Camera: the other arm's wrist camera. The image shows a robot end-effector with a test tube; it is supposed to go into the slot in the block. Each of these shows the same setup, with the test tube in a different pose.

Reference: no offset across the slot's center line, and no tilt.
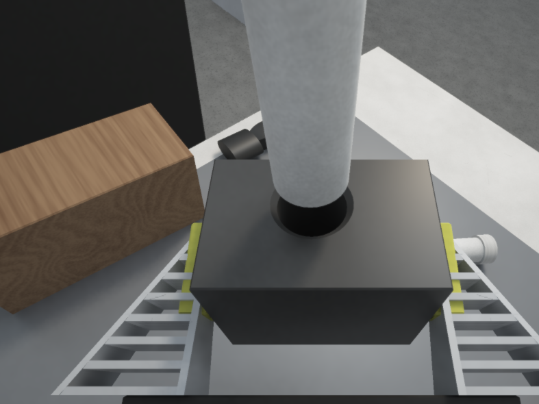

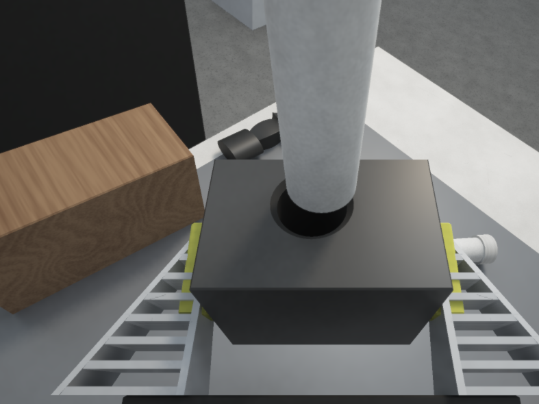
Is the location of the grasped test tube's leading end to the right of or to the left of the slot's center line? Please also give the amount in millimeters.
right, 2.3 mm
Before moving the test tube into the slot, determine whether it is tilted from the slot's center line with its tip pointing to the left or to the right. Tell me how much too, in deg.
0°
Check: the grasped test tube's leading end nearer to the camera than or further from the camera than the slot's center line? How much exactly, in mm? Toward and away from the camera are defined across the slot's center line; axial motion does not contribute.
further, 3.1 mm
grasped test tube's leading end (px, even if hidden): (321, 186)
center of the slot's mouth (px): (311, 203)
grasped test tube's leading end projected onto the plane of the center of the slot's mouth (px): (321, 192)
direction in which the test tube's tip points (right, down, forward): [0.00, 0.50, 0.87]
